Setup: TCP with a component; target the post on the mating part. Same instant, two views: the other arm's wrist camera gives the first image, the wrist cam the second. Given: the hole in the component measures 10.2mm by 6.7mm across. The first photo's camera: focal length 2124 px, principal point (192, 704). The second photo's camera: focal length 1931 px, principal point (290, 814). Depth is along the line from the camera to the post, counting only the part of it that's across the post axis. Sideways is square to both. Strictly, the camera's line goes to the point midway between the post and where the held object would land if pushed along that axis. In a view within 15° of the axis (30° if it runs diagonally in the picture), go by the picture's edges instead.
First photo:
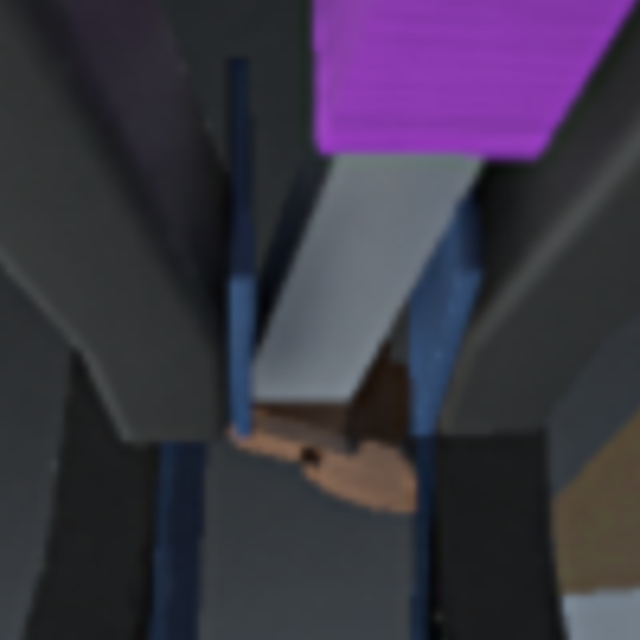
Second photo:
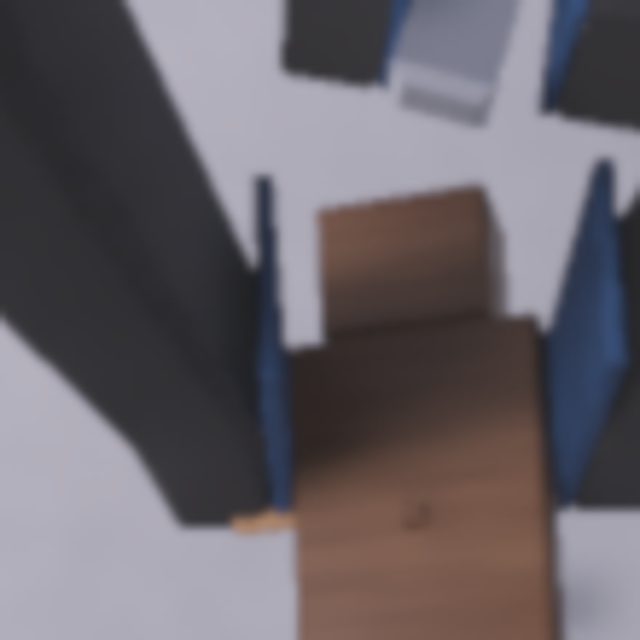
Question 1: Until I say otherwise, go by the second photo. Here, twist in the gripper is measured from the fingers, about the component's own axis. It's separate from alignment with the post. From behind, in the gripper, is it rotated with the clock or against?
against

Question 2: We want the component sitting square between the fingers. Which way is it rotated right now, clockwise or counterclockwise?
Right now it's rotated counterclockwise, by 14°.

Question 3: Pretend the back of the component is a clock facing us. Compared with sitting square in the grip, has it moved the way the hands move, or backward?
It has moved backward, 14°.

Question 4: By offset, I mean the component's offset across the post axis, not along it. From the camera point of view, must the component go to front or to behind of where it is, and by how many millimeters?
To front, 5 mm

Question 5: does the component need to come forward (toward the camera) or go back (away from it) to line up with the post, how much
forward, 5 mm

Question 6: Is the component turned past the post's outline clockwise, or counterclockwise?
counterclockwise

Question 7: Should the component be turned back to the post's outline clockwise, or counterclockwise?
clockwise

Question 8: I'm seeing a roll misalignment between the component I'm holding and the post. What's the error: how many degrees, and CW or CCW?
19° CCW

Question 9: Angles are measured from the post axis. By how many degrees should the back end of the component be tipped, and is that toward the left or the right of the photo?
18°, toward the left.

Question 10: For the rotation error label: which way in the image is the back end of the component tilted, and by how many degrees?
Right, 18°

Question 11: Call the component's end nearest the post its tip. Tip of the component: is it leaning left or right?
Left.

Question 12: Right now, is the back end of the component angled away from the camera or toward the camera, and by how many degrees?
Away from the camera, 5 degrees

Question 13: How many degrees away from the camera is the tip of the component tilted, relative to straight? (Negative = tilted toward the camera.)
-5°

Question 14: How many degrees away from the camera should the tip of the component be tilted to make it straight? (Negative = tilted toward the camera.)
5°
